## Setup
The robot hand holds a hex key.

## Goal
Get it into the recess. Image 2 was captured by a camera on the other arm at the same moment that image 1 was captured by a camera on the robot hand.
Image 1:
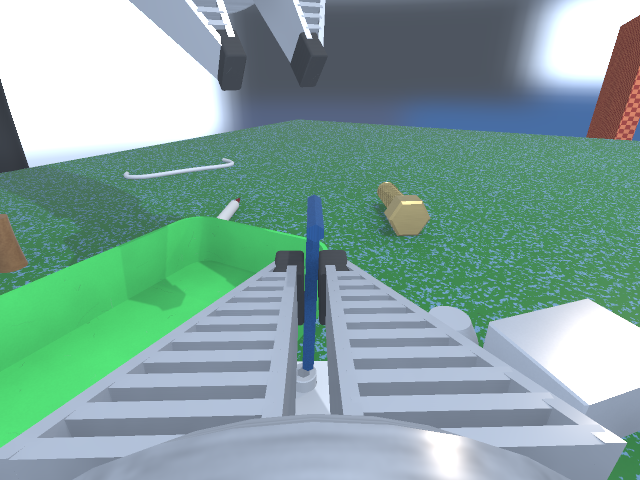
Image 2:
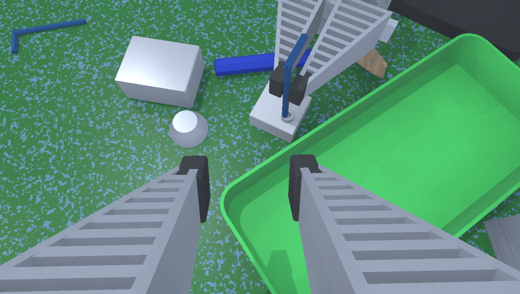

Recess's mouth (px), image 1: [303, 371]
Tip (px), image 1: [307, 367]
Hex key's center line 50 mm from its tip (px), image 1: [312, 249]
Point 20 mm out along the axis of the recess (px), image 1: [302, 329]
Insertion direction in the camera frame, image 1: [0.00, 0.91, 0.42]
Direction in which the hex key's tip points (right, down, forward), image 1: [-0.04, 0.91, 0.41]
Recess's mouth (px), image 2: [287, 114]
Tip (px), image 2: [284, 115]
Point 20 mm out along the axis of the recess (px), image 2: [290, 101]
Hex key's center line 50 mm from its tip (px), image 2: [287, 79]
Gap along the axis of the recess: 0.2 mm
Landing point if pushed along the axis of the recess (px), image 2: [284, 115]
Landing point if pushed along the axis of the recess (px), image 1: [307, 367]
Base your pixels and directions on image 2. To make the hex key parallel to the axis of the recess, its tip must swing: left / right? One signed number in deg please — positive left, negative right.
+3
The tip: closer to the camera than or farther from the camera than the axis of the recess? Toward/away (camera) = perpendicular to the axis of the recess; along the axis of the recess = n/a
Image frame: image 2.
Closer
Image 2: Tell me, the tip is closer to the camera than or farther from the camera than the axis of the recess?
Closer
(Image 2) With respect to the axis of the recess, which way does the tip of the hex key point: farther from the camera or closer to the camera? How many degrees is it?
0°
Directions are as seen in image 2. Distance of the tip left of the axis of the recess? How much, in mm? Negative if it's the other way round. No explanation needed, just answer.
+2.2
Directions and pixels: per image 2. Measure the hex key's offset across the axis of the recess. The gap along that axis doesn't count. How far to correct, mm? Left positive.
-2.2 mm
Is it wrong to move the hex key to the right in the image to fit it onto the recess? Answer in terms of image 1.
Yes
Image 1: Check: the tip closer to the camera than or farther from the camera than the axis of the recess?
Farther
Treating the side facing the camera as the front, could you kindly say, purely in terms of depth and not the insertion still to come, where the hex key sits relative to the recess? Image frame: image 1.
Behind it
